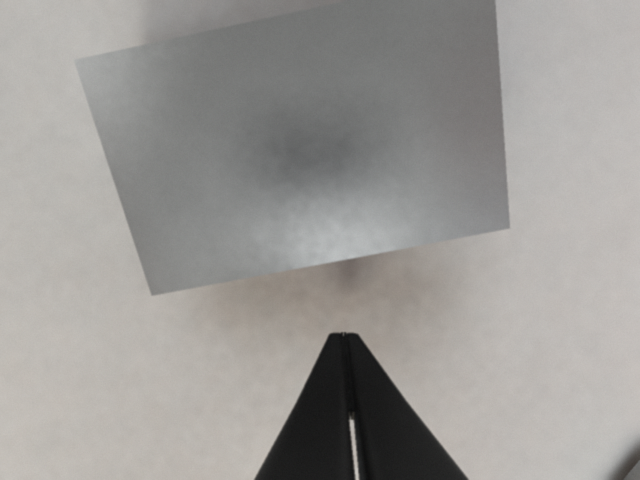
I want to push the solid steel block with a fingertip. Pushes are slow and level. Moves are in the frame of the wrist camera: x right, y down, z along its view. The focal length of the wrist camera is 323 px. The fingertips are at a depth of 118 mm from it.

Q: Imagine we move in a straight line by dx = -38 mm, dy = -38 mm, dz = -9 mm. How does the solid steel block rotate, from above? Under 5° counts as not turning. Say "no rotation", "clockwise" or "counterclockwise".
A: clockwise

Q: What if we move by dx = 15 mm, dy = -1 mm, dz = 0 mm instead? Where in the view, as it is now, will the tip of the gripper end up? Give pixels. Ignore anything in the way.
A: [383, 332]

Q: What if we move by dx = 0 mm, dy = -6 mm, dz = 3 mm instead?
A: [342, 317]

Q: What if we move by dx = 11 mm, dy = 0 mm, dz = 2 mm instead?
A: [372, 334]

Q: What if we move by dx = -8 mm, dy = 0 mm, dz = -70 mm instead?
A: [320, 475]

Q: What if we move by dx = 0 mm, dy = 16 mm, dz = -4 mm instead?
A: [344, 384]
